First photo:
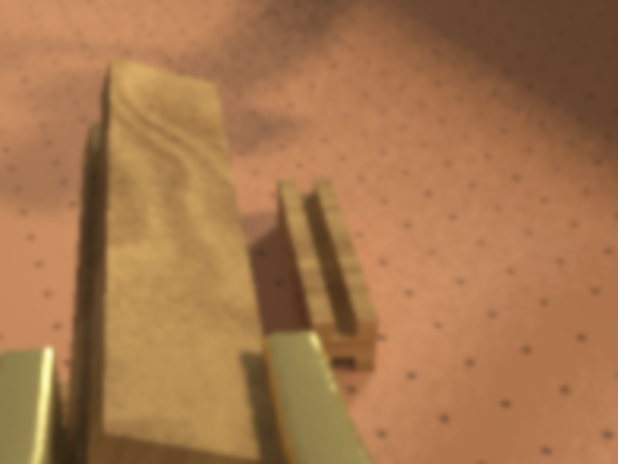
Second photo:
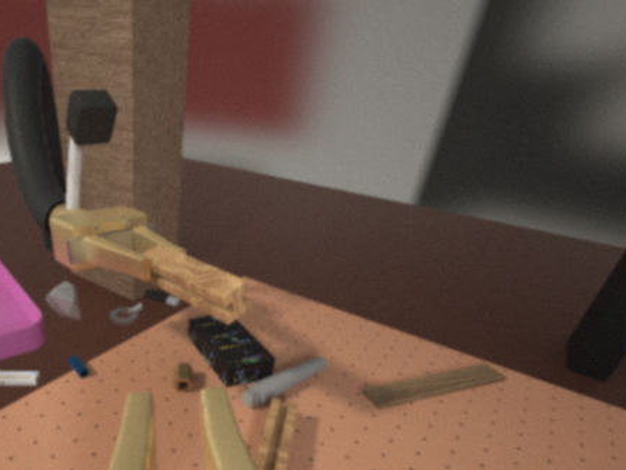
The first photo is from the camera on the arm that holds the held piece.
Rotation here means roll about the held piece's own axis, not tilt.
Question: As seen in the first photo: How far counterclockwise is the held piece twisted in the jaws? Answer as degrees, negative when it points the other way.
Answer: -19.3
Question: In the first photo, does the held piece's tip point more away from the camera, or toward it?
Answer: away
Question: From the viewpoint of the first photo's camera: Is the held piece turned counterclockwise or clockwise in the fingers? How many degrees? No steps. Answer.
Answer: clockwise, 19.3 degrees
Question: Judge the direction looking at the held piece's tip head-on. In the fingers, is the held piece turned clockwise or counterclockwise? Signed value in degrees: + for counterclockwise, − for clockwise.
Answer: 19.3
